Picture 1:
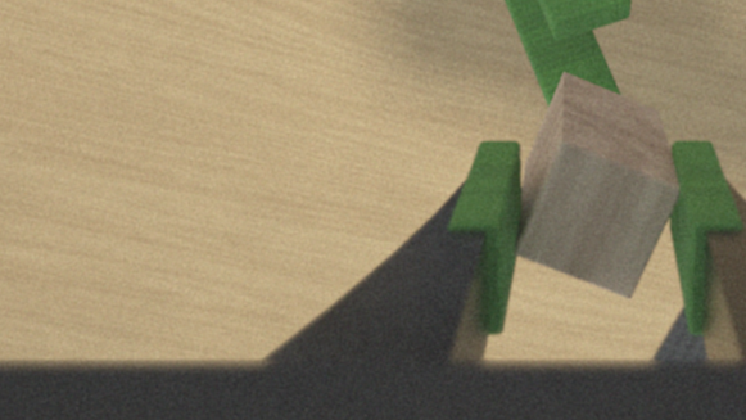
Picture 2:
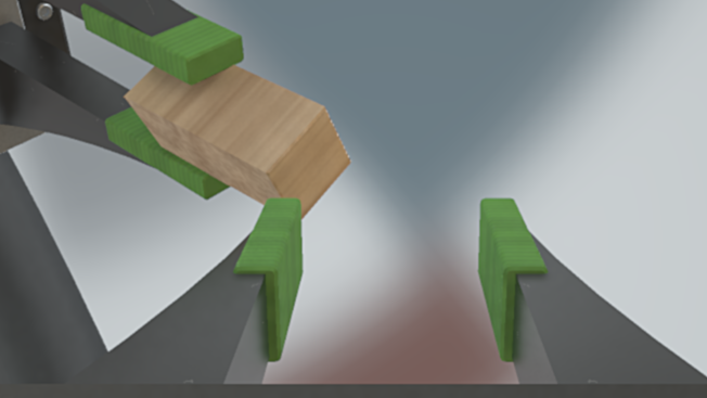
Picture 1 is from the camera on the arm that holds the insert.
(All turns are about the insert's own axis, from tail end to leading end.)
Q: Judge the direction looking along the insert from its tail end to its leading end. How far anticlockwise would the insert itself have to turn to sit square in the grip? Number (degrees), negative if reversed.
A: 23.1

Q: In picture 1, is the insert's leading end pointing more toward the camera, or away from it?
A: Away

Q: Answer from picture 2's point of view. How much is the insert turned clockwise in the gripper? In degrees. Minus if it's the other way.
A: -23.1

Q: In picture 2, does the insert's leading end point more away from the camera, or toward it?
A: Toward

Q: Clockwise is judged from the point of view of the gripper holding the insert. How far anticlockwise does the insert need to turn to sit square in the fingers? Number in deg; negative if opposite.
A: 23.1
